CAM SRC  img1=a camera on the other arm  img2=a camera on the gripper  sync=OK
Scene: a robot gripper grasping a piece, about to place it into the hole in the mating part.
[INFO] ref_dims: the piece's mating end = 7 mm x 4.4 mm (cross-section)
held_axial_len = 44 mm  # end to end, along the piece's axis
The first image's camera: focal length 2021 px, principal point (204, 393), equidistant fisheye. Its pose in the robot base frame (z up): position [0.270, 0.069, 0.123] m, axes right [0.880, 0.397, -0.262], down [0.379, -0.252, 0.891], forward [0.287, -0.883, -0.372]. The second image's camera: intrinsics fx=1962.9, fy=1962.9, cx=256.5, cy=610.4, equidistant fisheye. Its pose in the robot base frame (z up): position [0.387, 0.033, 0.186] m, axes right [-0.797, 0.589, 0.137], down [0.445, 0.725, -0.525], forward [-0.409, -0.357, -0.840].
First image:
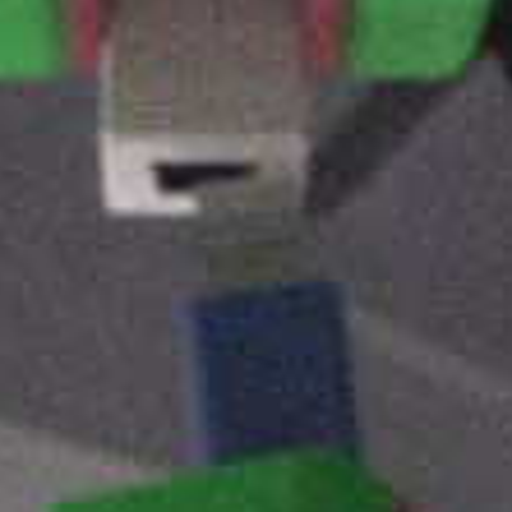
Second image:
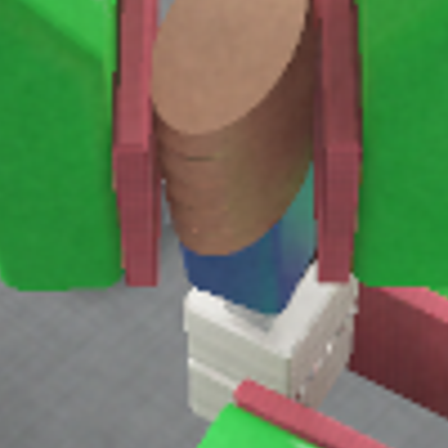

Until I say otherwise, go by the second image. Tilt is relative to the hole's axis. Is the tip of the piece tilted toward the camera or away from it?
away
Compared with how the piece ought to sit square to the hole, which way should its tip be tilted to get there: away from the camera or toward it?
Toward it
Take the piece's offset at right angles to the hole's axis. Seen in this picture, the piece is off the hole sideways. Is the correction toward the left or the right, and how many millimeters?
Toward the right, 1.1 mm
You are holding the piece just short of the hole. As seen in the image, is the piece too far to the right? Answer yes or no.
No
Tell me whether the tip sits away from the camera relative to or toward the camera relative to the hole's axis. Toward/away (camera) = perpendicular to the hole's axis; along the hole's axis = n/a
toward
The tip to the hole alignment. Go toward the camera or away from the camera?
away
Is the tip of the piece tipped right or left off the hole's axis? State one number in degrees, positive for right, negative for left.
+3
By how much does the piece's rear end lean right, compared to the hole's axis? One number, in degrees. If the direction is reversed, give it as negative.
-3
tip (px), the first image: (247, 192)
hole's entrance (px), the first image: (204, 178)
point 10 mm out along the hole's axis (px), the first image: (204, 312)
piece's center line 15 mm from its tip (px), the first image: (274, 397)
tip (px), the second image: (261, 292)
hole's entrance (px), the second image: (274, 271)
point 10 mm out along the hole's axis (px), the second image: (276, 214)
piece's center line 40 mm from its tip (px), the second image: (231, 62)
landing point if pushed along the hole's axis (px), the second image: (261, 298)
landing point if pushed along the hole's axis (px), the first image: (247, 176)
